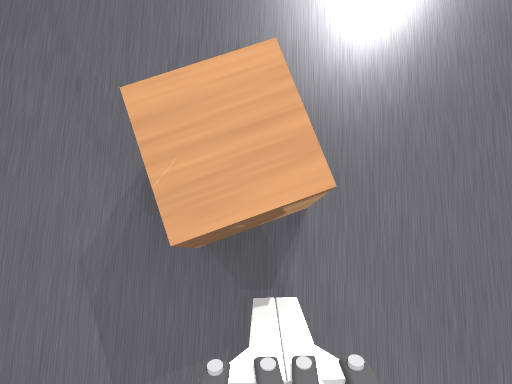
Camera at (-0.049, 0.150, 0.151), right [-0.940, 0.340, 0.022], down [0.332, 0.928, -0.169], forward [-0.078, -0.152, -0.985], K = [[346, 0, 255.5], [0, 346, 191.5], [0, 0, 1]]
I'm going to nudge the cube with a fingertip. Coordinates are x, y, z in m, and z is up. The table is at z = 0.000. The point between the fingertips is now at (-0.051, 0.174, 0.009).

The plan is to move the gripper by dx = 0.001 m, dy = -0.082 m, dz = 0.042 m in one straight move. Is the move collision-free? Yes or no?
No

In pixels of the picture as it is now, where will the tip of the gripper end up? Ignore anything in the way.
(190, 72)

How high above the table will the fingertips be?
0.052 m
